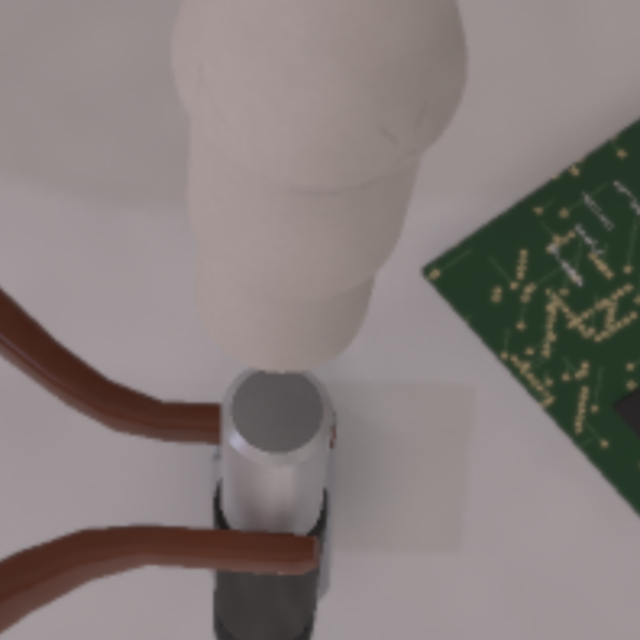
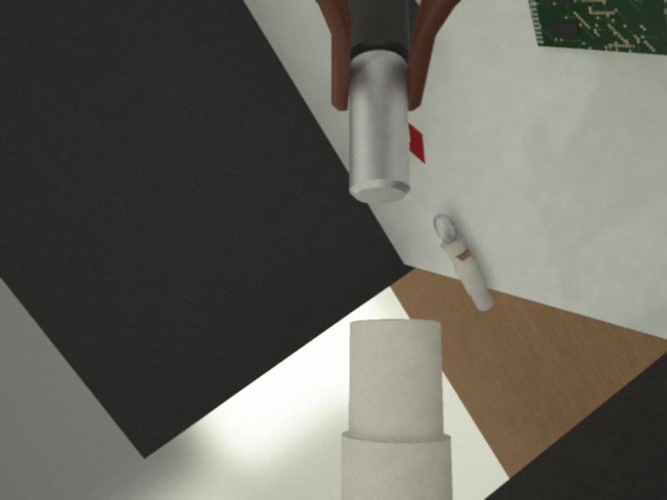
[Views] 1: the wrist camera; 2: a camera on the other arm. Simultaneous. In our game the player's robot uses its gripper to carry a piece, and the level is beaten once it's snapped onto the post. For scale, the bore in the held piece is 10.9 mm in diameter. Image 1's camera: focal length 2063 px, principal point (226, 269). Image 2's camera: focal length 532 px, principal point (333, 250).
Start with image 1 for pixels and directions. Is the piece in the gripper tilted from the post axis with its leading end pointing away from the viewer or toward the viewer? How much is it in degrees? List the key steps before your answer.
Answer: If it were straight, the piece would be seen about 25° from end-on
It's seen about 24° from end-on
Its rear end leans 25 - 24 = 1° toward the viewer, so its leading end points away from the viewer
=> Away, 1°
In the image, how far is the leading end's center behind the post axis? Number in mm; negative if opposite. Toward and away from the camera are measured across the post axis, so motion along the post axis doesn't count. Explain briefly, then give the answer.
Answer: Image 1: leading end at (281, 292), post at (277, 409)
Image 2: leading end at (394, 322), post at (380, 195)
Let g be the gap along the axis, d the offset away from image 1's camera, and s the offset to the right in image 1
s ≈ -0.3 mm
In image 1 it looks 9.8 mm out along the axis: 0.37 g + 0.93 d = 9.8
In image 2 it looks 20.4 mm out along the axis: 0.94 g + 0.01 d + 0.34 s = 20.4
Solving: g = 21.8 mm, d = 1.9 mm
=> 1.9
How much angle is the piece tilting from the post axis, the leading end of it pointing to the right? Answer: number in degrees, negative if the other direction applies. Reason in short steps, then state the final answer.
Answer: Leading end at (281, 292)
30 mm back along its center line: (308, 120)
If it were straight, that would be at (292, 113)
The difference has a component of 16.7 px to the right
At about 14.08 px/mm, that's 16.7 / 14.08 = 1.2 mm
Its rear end leans asin(1.2 / 30) = 2° that way, so its leading end points to the left
=> -2
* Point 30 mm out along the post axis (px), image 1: (286, 270)
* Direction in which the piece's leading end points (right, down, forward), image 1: [-0.04, 0.42, 0.91]
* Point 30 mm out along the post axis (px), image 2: (384, 374)
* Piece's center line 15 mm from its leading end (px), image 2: (395, 418)
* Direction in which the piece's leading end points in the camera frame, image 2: [0.01, -0.98, 0.20]
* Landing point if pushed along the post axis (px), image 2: (391, 195)
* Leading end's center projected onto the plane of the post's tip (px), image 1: (275, 391)
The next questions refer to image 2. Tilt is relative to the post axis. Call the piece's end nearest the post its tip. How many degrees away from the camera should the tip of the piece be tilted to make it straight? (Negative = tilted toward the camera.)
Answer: 2°
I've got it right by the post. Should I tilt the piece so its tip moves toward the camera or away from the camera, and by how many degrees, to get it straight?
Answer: Tip away from the camera, 2°
